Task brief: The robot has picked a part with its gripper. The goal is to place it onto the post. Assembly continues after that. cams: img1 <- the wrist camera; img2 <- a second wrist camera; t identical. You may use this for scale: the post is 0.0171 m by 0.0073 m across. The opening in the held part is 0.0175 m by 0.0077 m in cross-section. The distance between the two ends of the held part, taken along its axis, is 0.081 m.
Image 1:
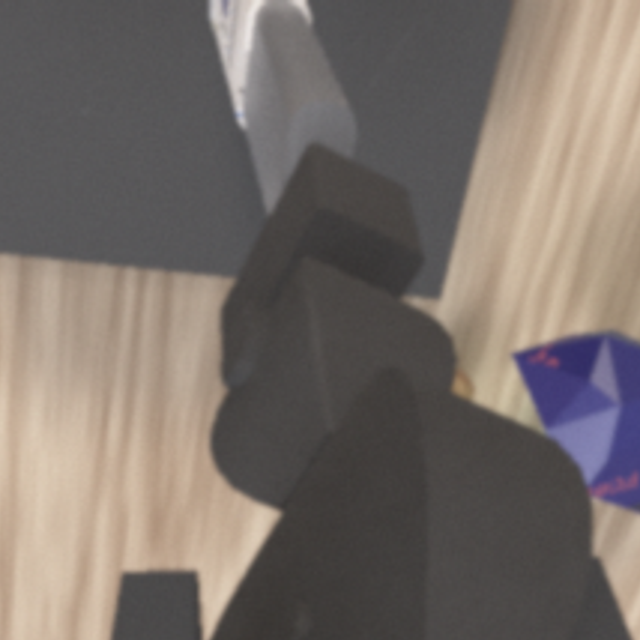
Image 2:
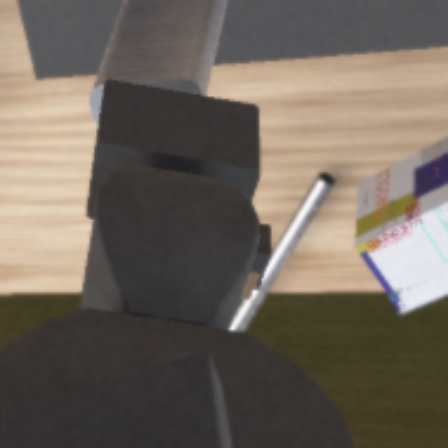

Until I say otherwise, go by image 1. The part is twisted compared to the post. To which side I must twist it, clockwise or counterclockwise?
Counterclockwise
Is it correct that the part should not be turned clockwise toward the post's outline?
Yes
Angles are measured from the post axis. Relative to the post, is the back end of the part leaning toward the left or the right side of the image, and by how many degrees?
Toward the left side, 5 degrees
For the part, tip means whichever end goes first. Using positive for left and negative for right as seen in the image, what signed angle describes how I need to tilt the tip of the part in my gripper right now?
5°
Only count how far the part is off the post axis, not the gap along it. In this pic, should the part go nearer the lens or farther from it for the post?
Nearer
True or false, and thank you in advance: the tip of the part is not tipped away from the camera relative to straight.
True
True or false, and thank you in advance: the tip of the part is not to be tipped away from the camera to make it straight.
False
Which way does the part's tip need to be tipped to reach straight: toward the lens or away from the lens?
Away from the lens, by 4°.
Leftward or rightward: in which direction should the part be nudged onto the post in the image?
Rightward
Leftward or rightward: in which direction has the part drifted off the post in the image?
Leftward
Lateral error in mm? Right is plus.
-3 mm
